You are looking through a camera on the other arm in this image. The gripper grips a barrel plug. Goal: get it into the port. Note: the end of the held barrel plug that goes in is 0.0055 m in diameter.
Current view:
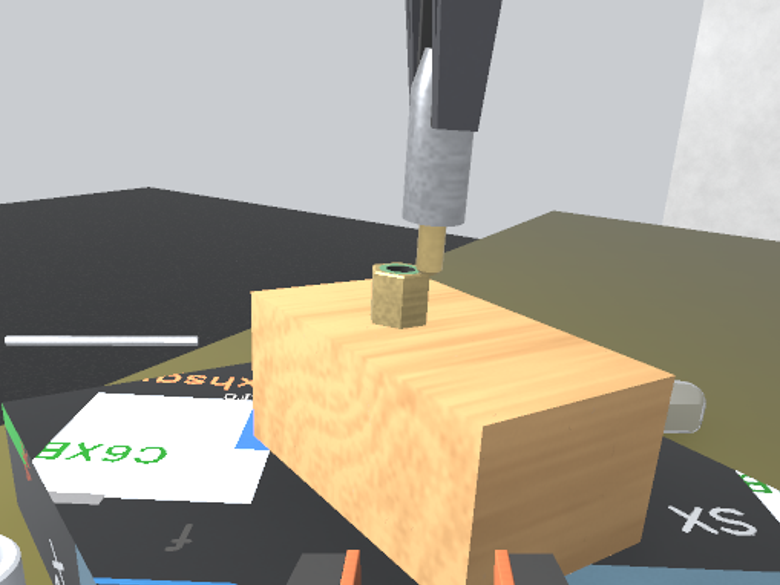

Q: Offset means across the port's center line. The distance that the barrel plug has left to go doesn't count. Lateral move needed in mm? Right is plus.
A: -5.8 mm

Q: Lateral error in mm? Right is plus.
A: 5.8 mm

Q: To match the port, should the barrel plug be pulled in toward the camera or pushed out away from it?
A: Pushed out

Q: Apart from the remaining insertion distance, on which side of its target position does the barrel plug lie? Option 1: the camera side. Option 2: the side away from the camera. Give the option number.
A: 1
